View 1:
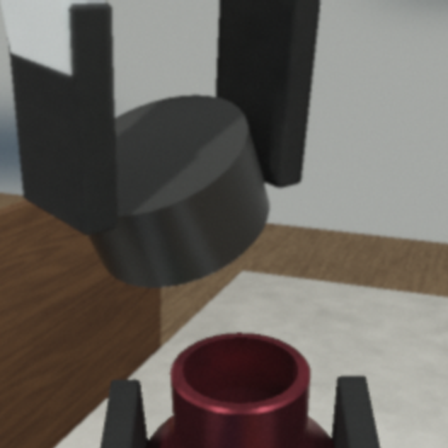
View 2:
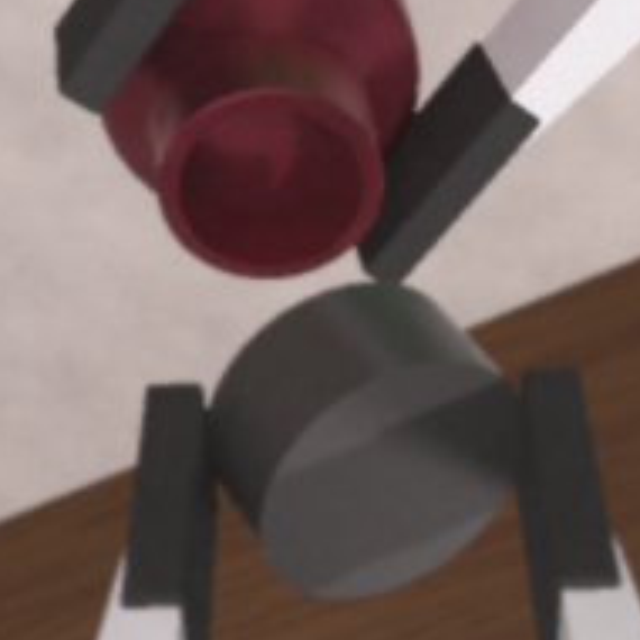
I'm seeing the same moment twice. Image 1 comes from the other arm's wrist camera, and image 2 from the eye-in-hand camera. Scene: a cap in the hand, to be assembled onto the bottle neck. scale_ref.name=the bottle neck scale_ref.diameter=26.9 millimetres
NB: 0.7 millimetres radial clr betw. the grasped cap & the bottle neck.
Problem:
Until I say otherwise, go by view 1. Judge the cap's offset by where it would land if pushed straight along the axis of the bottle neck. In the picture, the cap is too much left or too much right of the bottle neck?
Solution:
Too much left
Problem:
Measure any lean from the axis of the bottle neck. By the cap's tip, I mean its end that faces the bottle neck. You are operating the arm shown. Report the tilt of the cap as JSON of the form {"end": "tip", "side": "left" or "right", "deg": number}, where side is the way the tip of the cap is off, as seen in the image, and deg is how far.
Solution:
{"end": "tip", "side": "right", "deg": 16}
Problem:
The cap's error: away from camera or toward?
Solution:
Away from the camera.
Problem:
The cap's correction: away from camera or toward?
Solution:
Toward the camera.
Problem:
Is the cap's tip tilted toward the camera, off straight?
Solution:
No.
